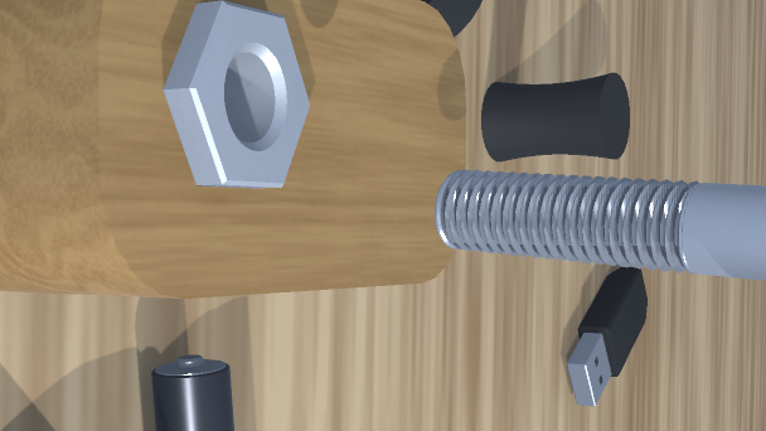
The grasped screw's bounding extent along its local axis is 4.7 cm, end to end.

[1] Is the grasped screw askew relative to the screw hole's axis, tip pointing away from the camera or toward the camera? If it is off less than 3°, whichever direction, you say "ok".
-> Away

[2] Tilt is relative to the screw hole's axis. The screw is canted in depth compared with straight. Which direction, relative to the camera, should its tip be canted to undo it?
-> Toward the camera

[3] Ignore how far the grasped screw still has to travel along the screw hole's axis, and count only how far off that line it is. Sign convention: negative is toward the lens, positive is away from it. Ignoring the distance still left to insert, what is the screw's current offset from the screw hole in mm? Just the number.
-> 15.5

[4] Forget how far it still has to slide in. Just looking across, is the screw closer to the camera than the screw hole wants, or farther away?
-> farther away

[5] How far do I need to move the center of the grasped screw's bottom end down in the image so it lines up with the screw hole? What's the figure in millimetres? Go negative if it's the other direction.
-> -11.3

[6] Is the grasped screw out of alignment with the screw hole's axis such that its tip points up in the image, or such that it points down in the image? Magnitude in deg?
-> Up, 3.7°
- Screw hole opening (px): (256, 97)
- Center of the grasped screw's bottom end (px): (456, 209)
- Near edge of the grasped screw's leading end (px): (433, 211)
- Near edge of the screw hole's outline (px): (229, 96)
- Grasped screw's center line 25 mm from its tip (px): (702, 228)
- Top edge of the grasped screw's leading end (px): (457, 170)
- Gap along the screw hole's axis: 12.4 mm
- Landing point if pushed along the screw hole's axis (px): (348, 210)
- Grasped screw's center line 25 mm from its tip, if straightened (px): (715, 207)
